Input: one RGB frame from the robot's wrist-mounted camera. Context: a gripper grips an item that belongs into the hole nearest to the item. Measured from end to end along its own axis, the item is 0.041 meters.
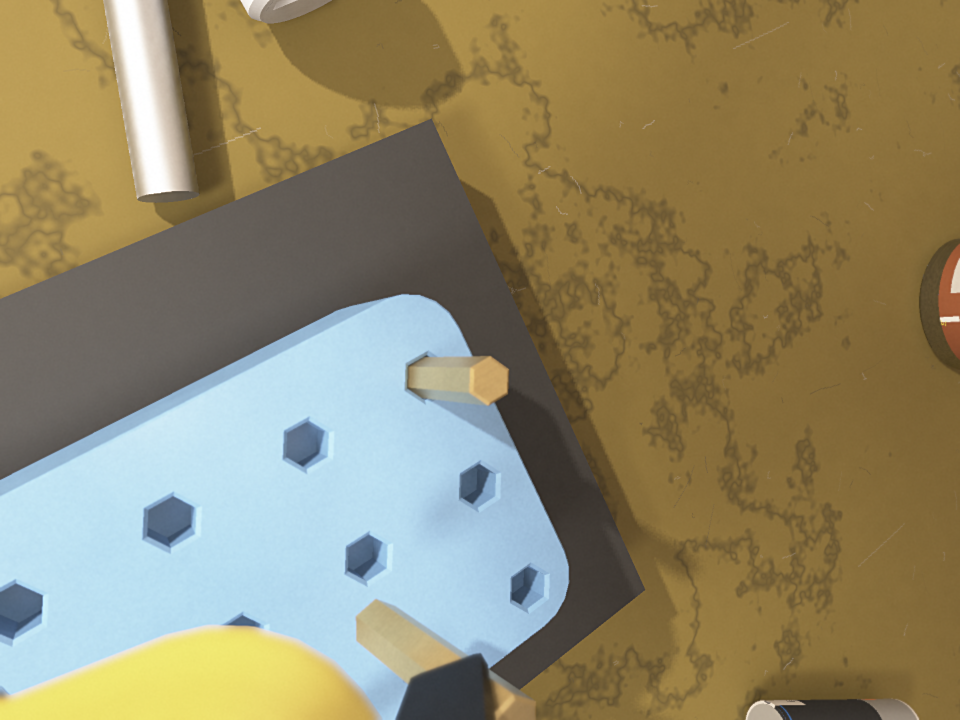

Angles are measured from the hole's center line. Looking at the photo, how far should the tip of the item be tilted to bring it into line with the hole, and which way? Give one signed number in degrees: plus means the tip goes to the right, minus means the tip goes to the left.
8.7°
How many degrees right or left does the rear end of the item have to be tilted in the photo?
8.7° left.
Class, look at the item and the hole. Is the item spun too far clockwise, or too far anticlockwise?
anticlockwise
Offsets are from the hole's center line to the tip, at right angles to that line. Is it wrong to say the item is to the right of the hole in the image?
Yes
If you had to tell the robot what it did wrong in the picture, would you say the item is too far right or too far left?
I'd say it's too far left.
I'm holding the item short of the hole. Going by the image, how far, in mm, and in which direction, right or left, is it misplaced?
6.4 mm, left
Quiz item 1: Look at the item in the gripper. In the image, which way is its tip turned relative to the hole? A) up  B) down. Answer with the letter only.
A
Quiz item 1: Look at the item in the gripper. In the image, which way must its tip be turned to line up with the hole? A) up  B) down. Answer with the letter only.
B
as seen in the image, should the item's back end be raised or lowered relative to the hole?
it should be raised.
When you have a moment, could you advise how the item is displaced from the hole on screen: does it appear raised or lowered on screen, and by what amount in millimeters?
Lowered, 4.9 mm
